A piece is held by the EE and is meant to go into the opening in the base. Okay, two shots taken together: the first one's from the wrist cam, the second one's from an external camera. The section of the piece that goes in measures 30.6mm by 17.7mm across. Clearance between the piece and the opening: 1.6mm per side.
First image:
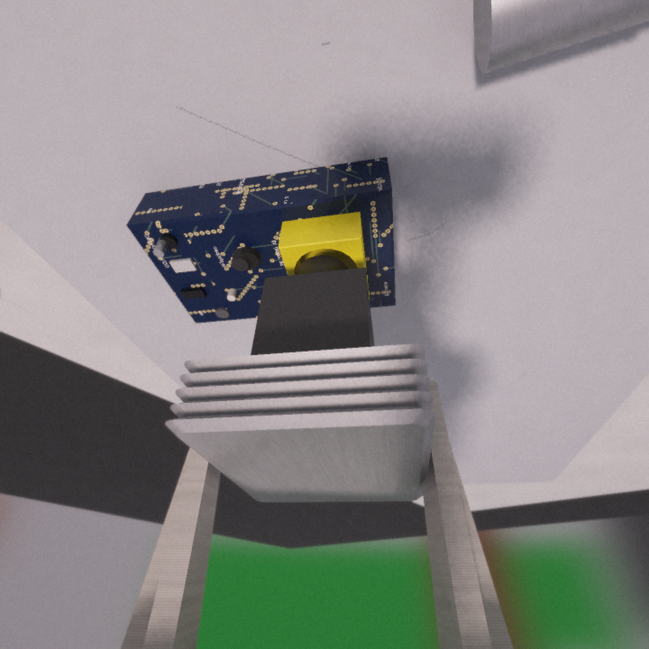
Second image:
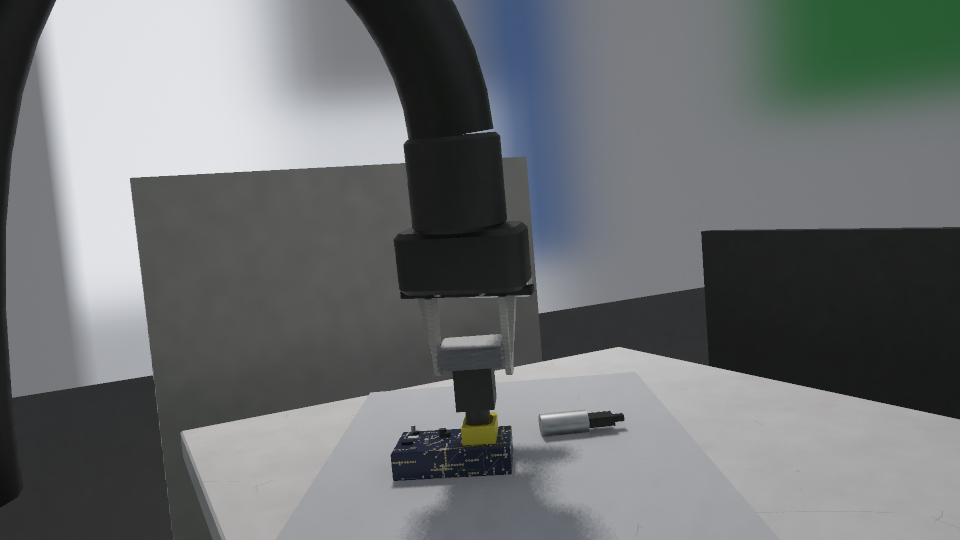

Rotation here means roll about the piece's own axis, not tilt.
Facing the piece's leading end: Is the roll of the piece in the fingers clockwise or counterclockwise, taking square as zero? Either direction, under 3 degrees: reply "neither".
clockwise

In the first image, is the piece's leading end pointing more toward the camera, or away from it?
away

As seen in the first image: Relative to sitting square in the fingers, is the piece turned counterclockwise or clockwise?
counterclockwise
